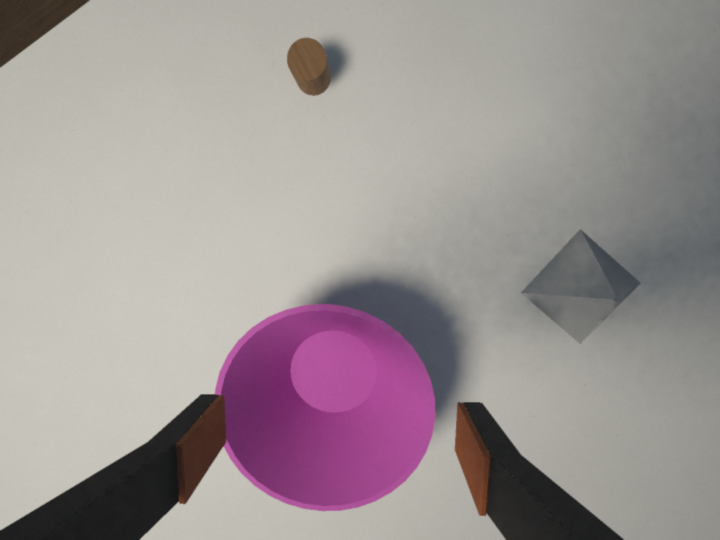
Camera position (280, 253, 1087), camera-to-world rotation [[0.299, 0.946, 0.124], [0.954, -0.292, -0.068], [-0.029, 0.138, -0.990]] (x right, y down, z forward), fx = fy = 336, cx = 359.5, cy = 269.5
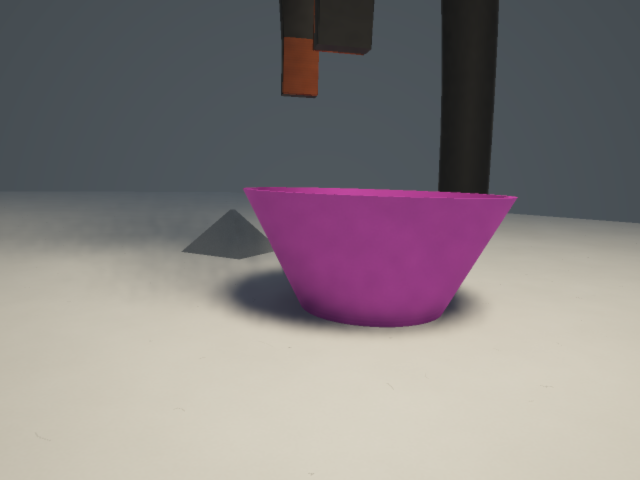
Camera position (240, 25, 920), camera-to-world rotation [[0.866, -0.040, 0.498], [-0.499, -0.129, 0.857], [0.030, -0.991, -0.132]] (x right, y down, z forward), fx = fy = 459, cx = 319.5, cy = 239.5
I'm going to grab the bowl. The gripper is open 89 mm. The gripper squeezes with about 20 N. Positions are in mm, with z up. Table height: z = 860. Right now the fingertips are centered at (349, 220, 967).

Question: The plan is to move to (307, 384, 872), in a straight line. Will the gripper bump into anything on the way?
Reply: No
